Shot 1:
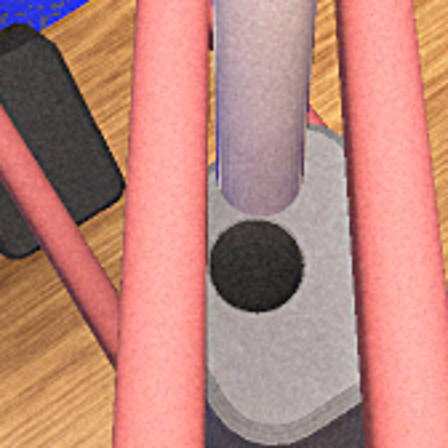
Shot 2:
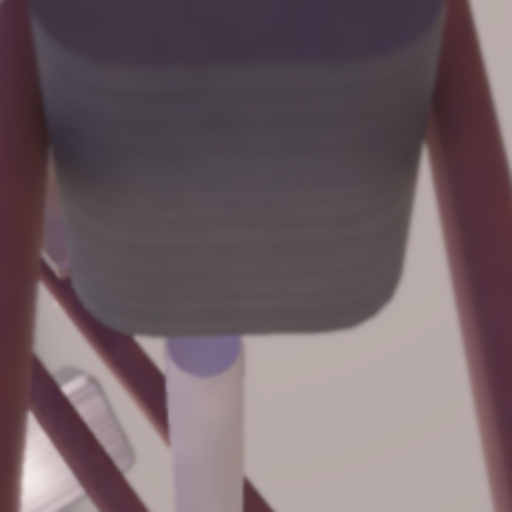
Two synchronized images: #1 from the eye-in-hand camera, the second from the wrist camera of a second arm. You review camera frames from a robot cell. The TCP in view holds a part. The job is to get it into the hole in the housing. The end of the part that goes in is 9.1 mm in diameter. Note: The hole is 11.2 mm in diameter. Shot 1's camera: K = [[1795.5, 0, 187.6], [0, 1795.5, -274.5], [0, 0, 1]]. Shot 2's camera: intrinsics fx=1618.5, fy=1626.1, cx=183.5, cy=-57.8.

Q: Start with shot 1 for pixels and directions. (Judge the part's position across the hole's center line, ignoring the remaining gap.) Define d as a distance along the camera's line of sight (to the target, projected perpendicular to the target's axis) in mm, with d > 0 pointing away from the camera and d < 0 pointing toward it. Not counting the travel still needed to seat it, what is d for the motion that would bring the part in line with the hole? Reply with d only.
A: 0.9
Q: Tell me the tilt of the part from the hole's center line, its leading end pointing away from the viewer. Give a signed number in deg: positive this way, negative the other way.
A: 0
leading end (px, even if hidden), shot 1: x=259, y=177
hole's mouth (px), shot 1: x=256, y=264
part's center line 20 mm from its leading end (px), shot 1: x=261, y=98
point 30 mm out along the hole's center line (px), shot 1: x=259, y=167
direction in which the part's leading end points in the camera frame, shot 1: [0.02, 0.58, 0.81]
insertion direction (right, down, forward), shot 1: [0.02, 0.58, 0.81]
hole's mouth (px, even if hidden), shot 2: x=204, y=210
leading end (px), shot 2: x=203, y=342
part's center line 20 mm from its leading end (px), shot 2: x=206, y=419
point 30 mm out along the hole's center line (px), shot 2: x=208, y=351
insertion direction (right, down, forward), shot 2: [-0.02, -0.65, -0.76]
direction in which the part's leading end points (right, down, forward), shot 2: [-0.02, -0.65, -0.76]
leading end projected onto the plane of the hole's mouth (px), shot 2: x=199, y=203
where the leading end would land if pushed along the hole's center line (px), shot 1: x=256, y=271
